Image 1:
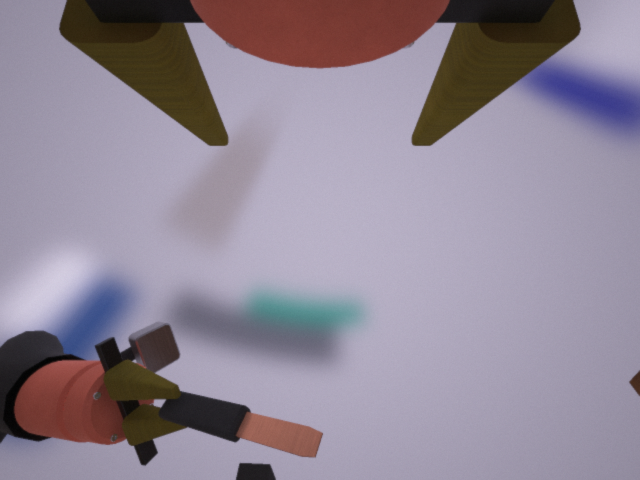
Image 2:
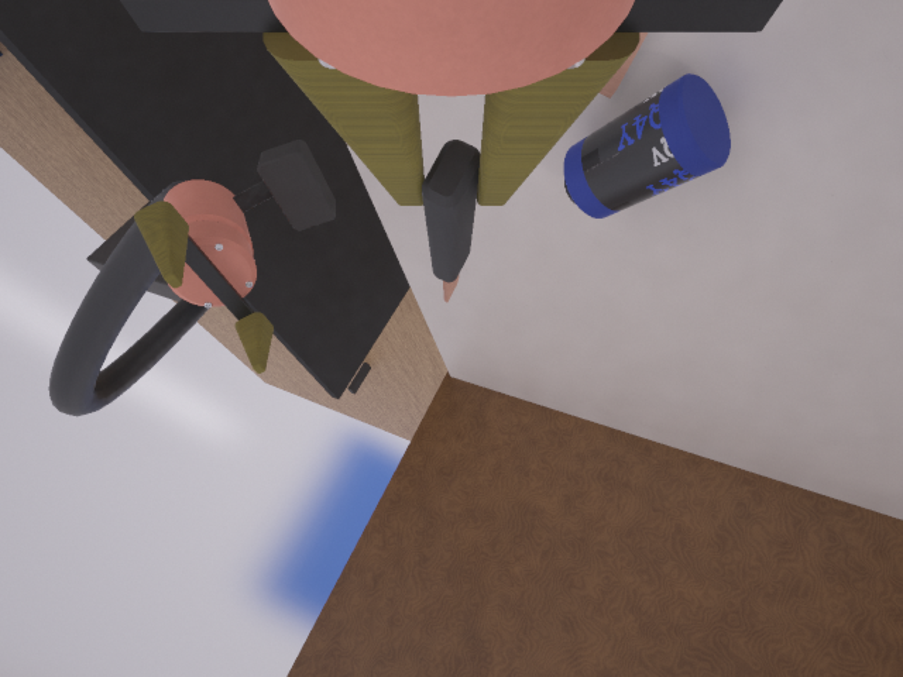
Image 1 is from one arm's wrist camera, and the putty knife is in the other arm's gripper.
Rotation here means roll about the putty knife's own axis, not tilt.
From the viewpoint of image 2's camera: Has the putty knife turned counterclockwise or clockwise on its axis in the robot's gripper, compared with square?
clockwise
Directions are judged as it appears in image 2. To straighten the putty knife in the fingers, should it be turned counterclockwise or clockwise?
counterclockwise
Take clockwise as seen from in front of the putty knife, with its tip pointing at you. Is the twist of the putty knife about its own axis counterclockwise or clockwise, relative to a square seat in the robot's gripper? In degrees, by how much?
counterclockwise, 27°
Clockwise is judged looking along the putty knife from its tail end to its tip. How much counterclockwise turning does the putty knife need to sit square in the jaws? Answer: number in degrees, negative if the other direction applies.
27
